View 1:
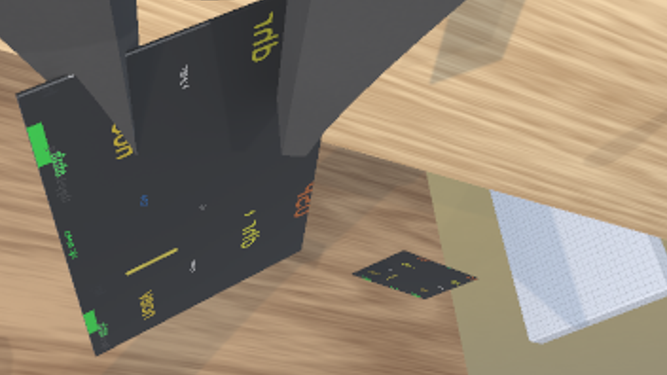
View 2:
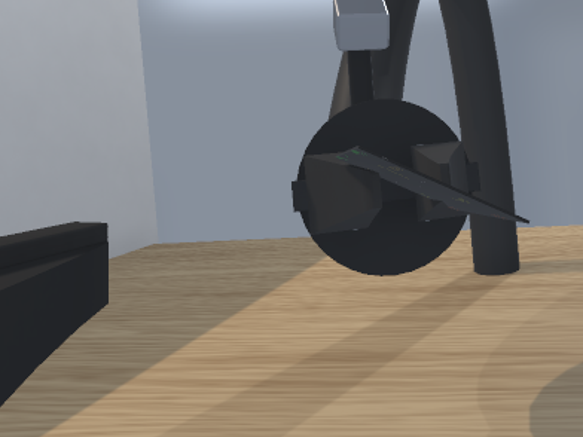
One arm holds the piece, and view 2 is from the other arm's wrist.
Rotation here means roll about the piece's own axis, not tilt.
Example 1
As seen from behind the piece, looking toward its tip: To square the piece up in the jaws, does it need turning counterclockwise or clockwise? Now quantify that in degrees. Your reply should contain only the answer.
29 deg clockwise
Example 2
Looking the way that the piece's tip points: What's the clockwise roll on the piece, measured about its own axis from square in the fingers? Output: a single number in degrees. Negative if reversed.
-29
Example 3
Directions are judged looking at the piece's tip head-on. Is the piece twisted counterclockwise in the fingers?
no
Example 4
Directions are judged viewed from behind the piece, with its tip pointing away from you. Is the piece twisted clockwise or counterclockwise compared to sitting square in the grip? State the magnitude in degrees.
29 deg counterclockwise
